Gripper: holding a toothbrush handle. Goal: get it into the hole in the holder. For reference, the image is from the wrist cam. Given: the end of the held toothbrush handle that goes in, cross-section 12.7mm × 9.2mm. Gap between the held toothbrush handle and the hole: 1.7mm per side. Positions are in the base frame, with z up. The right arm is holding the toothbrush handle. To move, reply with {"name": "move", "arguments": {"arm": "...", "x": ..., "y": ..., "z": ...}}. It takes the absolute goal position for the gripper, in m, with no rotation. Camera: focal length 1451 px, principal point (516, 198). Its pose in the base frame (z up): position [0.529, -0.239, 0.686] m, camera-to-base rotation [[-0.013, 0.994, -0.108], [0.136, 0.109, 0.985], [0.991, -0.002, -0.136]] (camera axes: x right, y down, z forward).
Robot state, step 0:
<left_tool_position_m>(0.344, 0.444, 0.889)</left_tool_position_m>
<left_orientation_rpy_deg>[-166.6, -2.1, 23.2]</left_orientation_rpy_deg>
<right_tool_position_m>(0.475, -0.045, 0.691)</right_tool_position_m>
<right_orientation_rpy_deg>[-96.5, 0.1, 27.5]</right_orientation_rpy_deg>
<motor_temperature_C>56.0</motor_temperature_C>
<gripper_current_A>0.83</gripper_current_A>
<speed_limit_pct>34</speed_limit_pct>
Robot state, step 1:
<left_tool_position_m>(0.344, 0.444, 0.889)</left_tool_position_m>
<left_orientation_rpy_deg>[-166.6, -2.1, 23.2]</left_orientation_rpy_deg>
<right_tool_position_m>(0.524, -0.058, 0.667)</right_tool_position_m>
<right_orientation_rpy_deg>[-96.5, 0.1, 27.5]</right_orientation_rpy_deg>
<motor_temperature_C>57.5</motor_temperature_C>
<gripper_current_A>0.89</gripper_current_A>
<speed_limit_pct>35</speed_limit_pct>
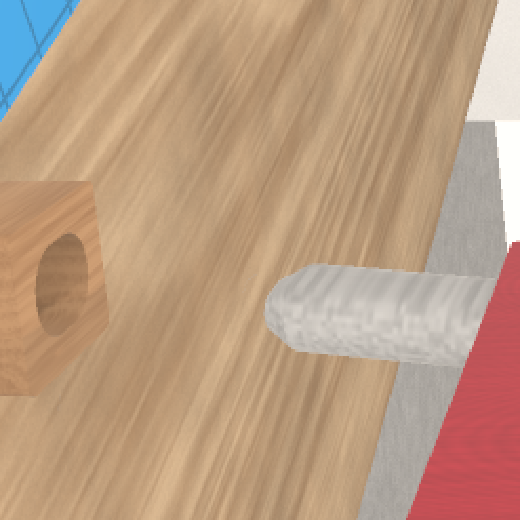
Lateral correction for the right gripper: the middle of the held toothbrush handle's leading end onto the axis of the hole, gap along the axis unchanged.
{"name": "move", "arguments": {"arm": "right", "x": 0.522, "y": -0.058, "z": 0.667}}
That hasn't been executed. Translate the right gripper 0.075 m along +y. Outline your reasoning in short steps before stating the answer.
Now at (0.524, -0.058, 0.667)
Move by (0.000, 0.075, 0.000)
x: 0.524 + 0.000 = 0.524
y: -0.058 + 0.075 = 0.017
z: 0.667 + 0.000 = 0.667
So: {"name": "move", "arguments": {"arm": "right", "x": 0.524, "y": 0.017, "z": 0.667}}
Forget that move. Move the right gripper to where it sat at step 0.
{"name": "move", "arguments": {"arm": "right", "x": 0.475, "y": -0.045, "z": 0.691}}
